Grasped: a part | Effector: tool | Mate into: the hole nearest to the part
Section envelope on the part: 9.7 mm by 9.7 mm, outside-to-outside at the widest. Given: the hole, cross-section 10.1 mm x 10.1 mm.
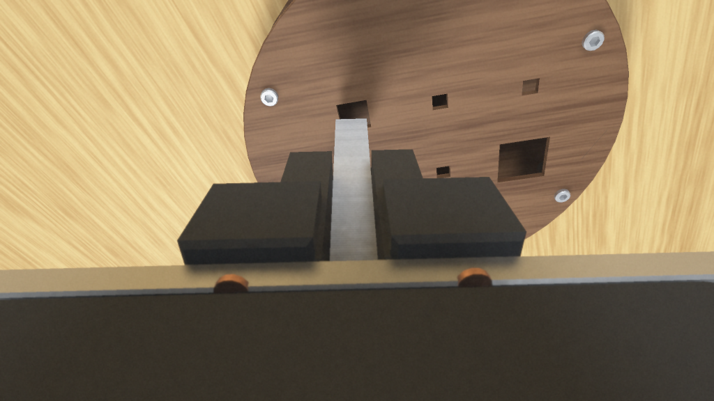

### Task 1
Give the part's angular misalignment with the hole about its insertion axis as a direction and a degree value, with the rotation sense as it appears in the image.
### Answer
clockwise 9 deg
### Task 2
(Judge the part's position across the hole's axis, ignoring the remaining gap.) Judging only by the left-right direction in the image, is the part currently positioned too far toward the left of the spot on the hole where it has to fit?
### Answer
Yes
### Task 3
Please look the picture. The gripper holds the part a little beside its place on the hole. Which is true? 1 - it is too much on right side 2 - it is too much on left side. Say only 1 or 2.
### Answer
2
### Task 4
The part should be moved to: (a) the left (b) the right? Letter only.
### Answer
b
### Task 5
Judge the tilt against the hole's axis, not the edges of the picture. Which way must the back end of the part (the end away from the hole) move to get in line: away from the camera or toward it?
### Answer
Toward it
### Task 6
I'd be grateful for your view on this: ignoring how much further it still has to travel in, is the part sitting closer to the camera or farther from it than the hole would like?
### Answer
farther
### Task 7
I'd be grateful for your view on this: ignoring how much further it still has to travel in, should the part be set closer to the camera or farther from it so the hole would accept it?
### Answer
closer
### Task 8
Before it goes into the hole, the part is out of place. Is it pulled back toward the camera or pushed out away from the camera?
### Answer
Pushed out
